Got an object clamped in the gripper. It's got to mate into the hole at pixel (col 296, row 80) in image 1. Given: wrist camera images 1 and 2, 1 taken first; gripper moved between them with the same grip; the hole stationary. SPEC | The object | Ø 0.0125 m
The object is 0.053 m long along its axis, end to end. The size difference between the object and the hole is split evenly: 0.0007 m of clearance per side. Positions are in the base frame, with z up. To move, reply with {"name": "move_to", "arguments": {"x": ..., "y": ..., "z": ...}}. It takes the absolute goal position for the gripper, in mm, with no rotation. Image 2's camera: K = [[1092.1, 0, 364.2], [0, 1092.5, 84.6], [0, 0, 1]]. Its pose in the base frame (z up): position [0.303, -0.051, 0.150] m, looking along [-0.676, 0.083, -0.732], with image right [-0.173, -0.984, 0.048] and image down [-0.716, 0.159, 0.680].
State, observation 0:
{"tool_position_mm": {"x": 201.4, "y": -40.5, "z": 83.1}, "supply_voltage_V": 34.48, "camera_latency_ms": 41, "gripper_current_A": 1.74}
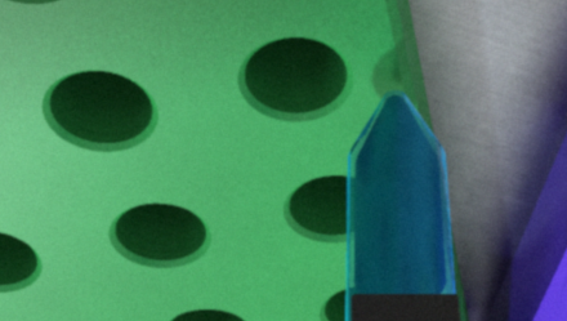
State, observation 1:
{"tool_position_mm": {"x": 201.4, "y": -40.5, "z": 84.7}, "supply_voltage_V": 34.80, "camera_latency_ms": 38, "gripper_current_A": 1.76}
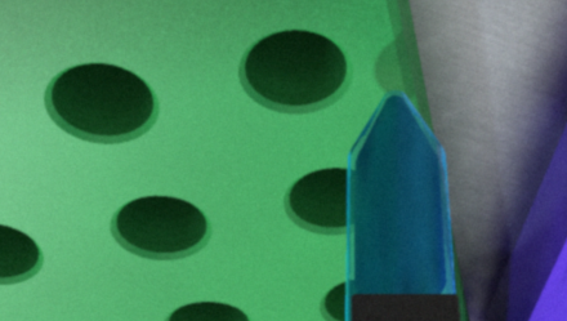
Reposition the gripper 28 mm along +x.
{"name": "move_to", "arguments": {"x": 229.4, "y": -40.5, "z": 84.7}}

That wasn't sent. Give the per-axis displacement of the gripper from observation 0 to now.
{"x": 0.0, "y": 0.0, "z": 1.6}
